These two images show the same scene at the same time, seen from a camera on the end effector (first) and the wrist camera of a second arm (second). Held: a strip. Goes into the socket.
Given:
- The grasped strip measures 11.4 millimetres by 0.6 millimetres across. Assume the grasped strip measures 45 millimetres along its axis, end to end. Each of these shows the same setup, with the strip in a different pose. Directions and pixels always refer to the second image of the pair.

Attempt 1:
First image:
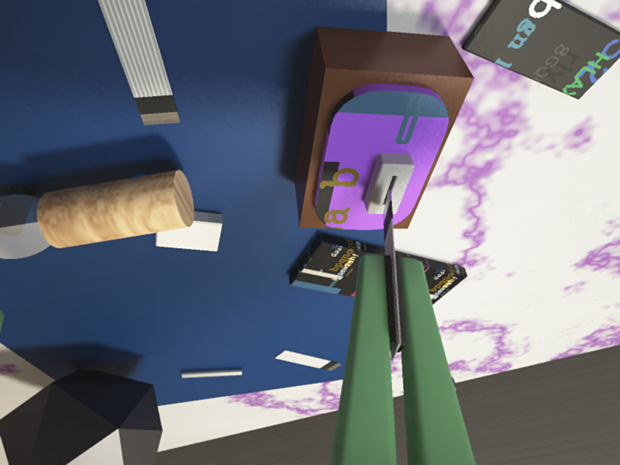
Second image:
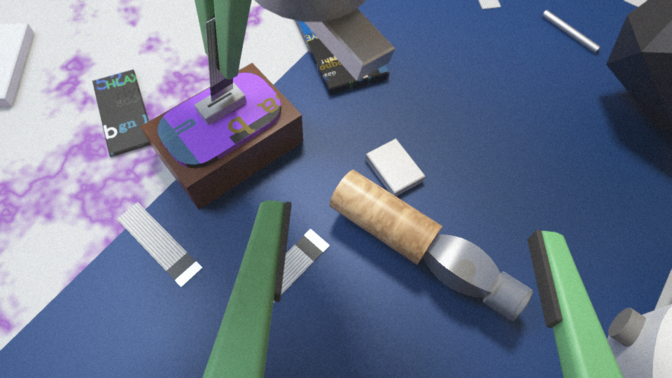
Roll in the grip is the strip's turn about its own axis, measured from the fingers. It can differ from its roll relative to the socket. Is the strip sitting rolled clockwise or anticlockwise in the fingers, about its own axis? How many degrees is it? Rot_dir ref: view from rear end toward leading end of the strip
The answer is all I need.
anticlockwise, 6 deg
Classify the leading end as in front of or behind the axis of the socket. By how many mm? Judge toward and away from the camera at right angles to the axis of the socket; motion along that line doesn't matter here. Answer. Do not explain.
in front, 0.8 mm
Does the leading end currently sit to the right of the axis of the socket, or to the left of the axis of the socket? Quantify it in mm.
right, 1.5 mm
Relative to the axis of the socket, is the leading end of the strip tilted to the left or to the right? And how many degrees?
left, 8 deg
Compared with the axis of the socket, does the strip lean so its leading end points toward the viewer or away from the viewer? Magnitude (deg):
away, 5 deg
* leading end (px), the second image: (222, 94)
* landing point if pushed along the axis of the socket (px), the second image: (223, 100)

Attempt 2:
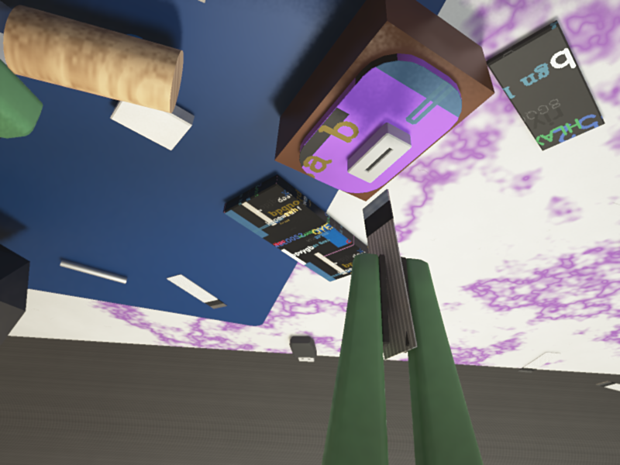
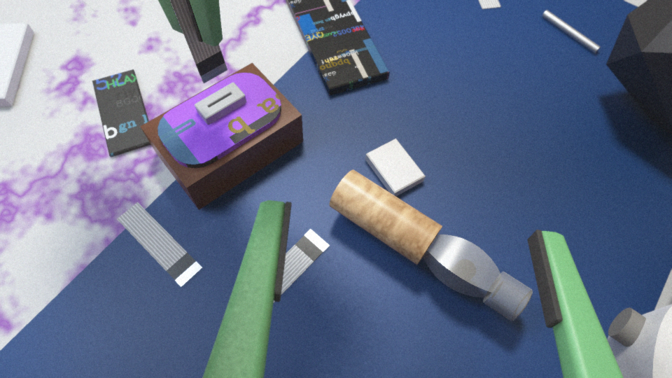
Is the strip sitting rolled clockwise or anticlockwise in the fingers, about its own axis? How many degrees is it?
clockwise, 24 deg
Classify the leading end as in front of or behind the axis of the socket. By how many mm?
in front, 1.3 mm
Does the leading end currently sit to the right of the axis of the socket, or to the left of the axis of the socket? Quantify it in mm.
right, 1.0 mm
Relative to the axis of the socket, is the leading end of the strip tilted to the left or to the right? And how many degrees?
right, 3 deg
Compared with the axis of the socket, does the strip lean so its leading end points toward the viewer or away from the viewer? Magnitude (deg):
toward, 7 deg
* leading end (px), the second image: (215, 76)
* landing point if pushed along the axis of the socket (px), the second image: (222, 101)
